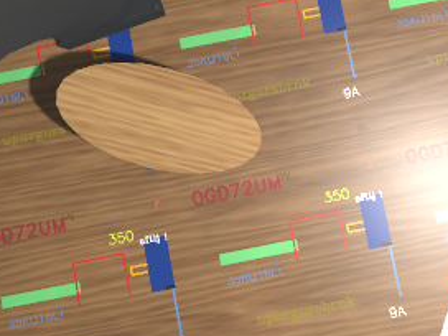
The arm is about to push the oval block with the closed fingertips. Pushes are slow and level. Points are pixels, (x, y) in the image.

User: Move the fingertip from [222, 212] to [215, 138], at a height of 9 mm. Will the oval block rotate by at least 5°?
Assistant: Yes

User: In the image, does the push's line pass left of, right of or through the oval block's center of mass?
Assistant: Right of it
